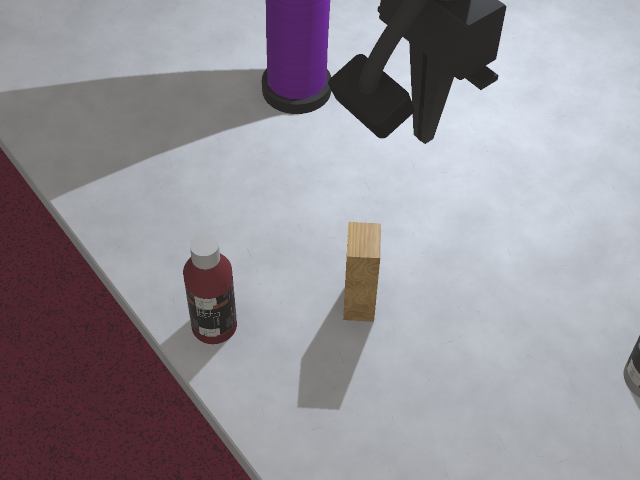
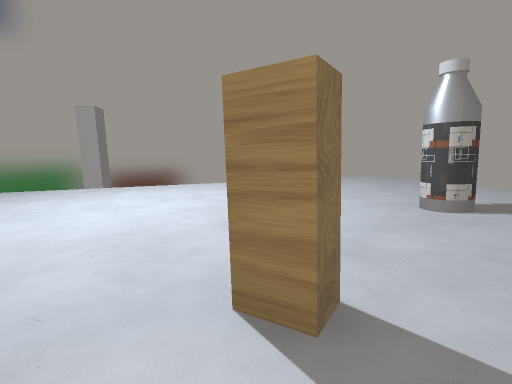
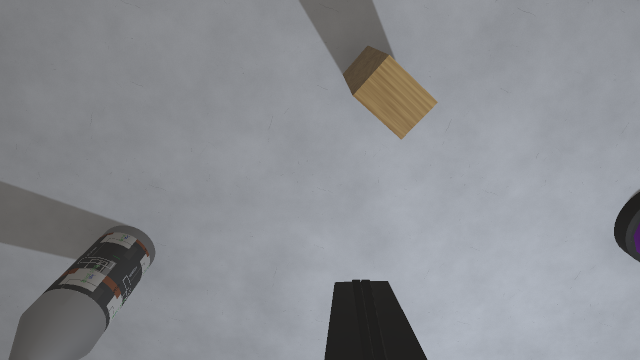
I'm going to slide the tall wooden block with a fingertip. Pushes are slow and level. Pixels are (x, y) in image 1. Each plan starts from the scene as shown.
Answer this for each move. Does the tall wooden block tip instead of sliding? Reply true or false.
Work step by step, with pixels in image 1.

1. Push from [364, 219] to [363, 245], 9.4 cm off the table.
Center of mass: [361, 273]
The push is 9.4 cm up, and the edge of the base is 2.2 cm past the center of mass.
Tipping takes table friction over about 0.2, and most tables have more.
Answer: true

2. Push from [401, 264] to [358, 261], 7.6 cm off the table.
Center of mass: [361, 273]
The push is 7.6 cm up, and the edge of the base is 1.7 cm past the center of mass.
Tipping takes table friction over about 0.2, and most tables have more.
Answer: true
